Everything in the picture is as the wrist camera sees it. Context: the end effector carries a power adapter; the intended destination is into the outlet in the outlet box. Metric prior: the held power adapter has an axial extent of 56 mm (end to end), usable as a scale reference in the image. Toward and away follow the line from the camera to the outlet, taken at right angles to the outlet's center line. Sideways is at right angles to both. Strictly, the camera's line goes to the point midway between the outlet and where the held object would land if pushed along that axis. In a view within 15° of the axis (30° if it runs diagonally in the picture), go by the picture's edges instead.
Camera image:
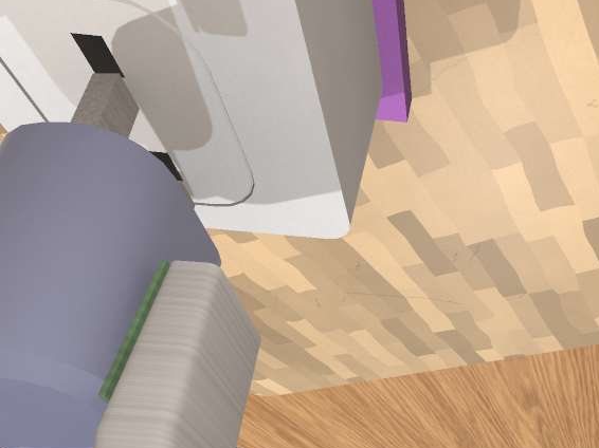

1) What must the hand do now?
Swing the power adapter's rear end 4.0° left and 5.5° away from the camera, pivoting on its tip. Move the power adapter 3.9 mm left and 3.9 mm towards the camera. Then push it straight in.
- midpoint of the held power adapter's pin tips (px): (150,145)
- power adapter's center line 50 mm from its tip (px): (65,391)

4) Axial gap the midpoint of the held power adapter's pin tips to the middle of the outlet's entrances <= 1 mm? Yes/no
yes
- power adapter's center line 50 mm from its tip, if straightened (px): (27,394)
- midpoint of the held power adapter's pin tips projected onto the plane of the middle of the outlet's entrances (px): (152,142)
